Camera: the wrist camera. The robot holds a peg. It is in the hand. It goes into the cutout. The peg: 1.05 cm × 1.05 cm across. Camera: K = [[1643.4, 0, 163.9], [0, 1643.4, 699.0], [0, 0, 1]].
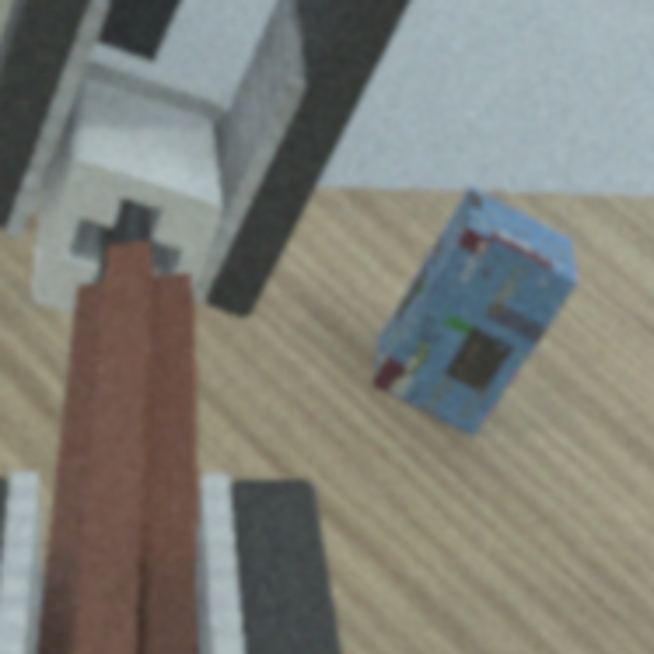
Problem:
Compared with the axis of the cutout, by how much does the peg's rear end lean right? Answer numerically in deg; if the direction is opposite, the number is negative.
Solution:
-1.4

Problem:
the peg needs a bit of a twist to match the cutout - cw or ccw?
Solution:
cw

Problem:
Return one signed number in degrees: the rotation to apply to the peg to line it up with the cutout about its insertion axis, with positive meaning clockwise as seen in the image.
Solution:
26.1

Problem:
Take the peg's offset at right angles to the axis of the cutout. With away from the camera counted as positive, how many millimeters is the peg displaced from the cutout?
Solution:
-3.8 mm
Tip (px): (136, 297)
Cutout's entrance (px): (125, 254)
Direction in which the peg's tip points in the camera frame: [0.01, -0.63, 0.78]
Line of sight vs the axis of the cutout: 24.5°
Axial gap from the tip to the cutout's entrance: 17.6 mm
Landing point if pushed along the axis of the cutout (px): (136, 218)
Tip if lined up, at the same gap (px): (124, 335)
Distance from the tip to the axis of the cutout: 3.9 mm
